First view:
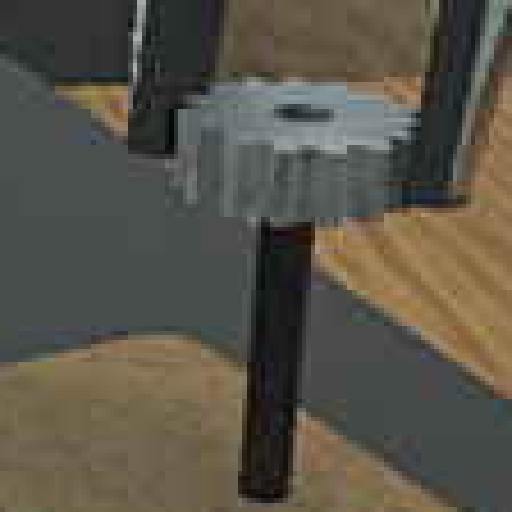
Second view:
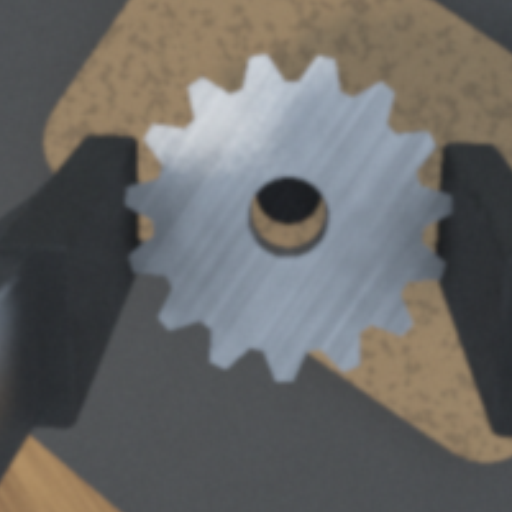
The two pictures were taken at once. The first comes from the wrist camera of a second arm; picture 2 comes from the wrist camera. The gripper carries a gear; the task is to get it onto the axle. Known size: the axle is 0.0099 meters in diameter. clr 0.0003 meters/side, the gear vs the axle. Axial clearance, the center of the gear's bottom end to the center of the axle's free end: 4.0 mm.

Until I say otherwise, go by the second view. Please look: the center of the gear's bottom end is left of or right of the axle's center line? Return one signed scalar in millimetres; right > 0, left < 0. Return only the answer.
0
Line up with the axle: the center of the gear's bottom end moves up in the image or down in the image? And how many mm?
2 mm up
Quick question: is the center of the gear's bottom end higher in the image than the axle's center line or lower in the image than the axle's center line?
lower
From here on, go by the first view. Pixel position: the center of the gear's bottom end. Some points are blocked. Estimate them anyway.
(295, 185)
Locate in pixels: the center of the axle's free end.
(288, 211)
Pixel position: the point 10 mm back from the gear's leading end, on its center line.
(301, 128)
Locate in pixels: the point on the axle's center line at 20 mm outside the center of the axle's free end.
(298, 96)
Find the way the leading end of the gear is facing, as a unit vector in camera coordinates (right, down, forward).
[-0.04, 0.84, 0.54]
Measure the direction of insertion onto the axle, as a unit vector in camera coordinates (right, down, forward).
[-0.03, 0.84, 0.54]
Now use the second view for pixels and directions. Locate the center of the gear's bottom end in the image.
(288, 209)
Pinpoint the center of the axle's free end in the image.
(288, 190)
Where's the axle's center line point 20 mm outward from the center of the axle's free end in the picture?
(290, 199)
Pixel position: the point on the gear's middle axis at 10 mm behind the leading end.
(288, 215)
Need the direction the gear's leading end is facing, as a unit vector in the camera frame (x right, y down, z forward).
[0.00, 0.01, 1.00]
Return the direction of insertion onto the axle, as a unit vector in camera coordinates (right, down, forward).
[-0.01, 0.01, 1.00]
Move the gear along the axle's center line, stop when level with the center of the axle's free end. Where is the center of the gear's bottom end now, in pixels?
(288, 207)
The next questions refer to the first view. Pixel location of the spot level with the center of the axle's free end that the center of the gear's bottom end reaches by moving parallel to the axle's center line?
(293, 207)
